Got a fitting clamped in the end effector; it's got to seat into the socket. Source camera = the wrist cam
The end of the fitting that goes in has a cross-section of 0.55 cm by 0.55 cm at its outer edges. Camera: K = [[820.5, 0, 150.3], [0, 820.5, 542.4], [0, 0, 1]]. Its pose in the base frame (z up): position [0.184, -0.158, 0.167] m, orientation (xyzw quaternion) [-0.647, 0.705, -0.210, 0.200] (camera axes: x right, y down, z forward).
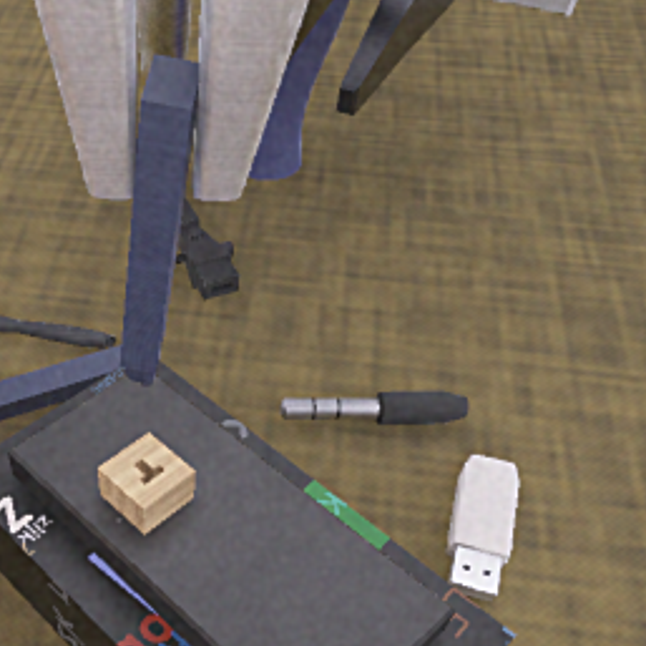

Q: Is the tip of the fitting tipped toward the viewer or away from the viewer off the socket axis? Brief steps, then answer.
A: If it were straight, the fitting would be seen about 45° from end-on
It's seen about 40° from end-on
Its rear end leans 45 - 40 = 5° toward the viewer, so its tip points away from the viewer
=> away
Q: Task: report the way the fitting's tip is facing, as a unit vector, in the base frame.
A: [0.09, 0.09, -0.99]
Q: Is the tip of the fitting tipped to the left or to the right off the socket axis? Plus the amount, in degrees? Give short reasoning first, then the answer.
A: Tip at (139, 379)
50 mm back along its center line: (166, 138)
If it were straight, that would be at (131, 119)
The difference has a component of 34.2 px to the right
At about 7.28 px/mm, that's 34.2 / 7.28 = 4.7 mm
Its rear end leans asin(4.7 / 50) = 5° that way, so its tip points to the left
=> left, 5°
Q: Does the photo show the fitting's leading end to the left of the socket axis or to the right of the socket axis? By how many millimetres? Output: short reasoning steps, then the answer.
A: Tip at (139, 379), socket at (146, 469)
Gap along the axis ≈ 28.1 mm
Pushed straight in, it lands at (142, 472)
Its miss has a component of 4.2 px to the left
Scale that way ≈ 4.59 px/mm
Offset = 4.2 / 4.59 = 0.9 mm
=> left, 0.9 mm
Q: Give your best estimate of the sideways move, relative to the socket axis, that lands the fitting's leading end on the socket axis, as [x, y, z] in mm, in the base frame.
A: [0.8, -1.0, 0.0]
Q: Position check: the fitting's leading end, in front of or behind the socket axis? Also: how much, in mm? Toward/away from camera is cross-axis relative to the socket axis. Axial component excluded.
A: in front, 0.8 mm
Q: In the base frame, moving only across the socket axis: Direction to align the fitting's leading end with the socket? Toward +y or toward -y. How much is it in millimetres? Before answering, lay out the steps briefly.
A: Move to the right ≈ 0.9 mm, along [-0.06, -1.00, 0.00]
Move away from the viewer ≈ 0.8 mm, along [1.00, -0.06, 0.00]
y: 0.9 × -1.0 + 0.8 × -0.06 = -0.9 mm
=> -y, 0.9 mm
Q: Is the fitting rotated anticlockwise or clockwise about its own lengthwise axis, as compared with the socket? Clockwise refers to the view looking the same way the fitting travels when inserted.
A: anticlockwise
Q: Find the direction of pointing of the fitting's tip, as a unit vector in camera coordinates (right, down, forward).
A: [-0.09, 0.48, 0.87]
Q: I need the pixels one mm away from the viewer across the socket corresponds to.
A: 3.6
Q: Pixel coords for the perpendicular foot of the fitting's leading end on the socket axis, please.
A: (144, 376)
